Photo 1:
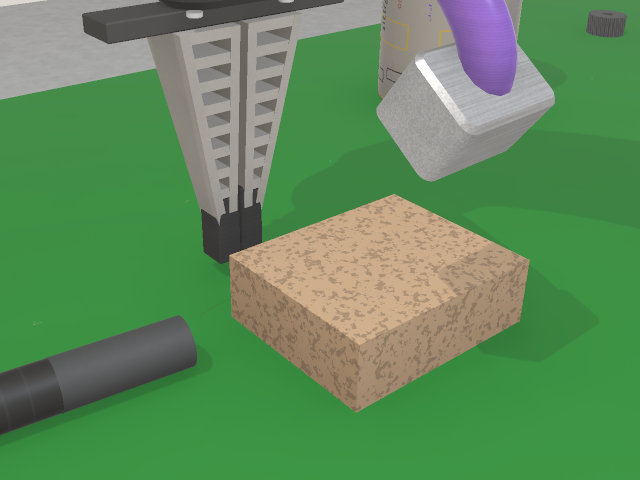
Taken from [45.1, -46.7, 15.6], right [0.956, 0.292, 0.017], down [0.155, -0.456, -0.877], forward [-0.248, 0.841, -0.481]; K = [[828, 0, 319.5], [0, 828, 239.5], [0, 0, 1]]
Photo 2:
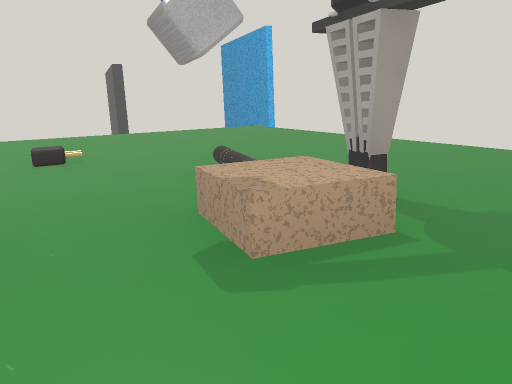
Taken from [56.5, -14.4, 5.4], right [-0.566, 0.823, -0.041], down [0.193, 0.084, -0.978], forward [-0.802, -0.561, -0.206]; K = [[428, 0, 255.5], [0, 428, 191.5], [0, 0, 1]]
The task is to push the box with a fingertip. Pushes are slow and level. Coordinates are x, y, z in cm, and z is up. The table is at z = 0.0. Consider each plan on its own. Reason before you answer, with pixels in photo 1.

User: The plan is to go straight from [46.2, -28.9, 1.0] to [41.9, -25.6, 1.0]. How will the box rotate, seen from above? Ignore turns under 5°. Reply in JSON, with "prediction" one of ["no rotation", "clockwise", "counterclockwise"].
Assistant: Center of mass: [377, 288]
Path: [548, 424] to [411, 326]
Looking along the push, its line passes 0.3 cm left of the center of mass.
That leaves almost no lever to turn it.
Answer: {"prediction": "no rotation"}

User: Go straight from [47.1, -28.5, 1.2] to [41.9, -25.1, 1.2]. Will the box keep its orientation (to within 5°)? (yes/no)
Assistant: Center of mass: [377, 288]
Path: [585, 416] to [417, 313]
The line of the push goes through the center of mass.
That leaves almost no lever to turn it.
Answer: yes

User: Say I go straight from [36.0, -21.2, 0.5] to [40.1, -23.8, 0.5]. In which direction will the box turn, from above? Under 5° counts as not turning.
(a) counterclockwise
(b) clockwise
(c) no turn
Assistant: Center of mass: [377, 288]
Path: [280, 245] to [368, 301]
The line of the push goes through the center of mass.
That leaves almost no lever to turn it.
Answer: c

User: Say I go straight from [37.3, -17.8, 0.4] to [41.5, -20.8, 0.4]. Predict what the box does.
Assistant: Center of mass: [377, 288]
Path: [338, 213] to [427, 265]
Looking along the push, its line passes 3.3 cm left of the center of mass.
Pushing on the left turns it clockwise.
Answer: It slides, and turns clockwise by about 25° (seen from above).

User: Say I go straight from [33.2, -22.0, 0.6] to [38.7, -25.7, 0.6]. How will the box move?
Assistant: Center of mass: [377, 288]
Path: [200, 241] to [311, 320]
Looking along the push, its line passes 2.3 cm right of the center of mass.
Pushing on the right turns it counterclockwise.
Answer: It slides, and turns counterclockwise by about 20° (seen from above).
